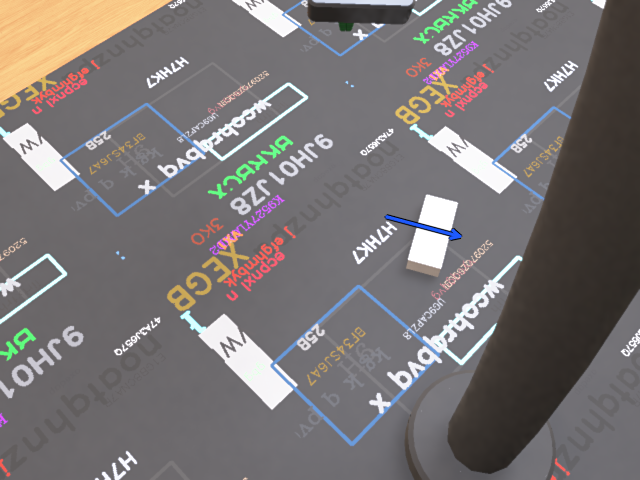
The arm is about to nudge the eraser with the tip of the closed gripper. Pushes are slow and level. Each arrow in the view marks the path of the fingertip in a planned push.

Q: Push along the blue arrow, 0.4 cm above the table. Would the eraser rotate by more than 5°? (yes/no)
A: yes
